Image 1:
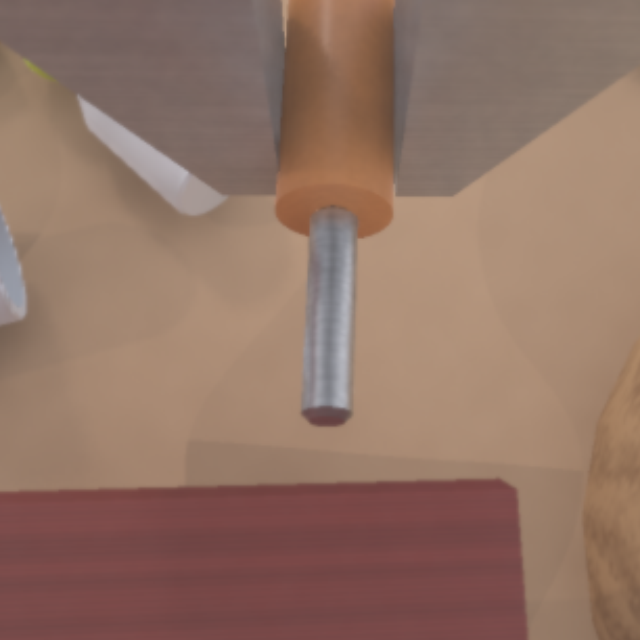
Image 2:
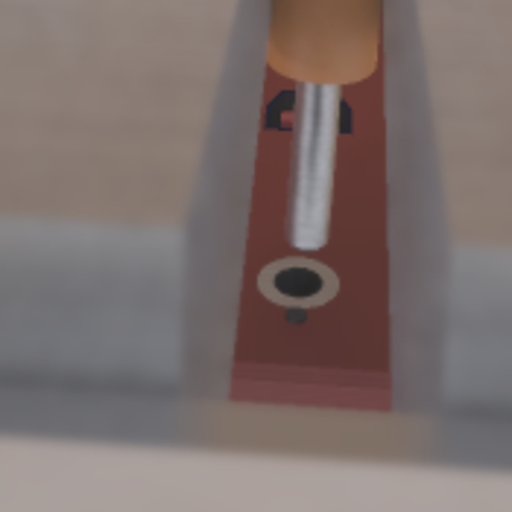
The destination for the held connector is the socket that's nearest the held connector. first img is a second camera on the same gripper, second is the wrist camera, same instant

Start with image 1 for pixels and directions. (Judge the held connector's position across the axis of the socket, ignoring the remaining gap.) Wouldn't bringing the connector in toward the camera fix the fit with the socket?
No
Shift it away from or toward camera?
Away
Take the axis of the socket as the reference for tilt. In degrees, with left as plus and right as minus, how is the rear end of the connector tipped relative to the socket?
-2°
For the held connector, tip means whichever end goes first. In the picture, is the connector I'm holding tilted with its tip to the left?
Yes
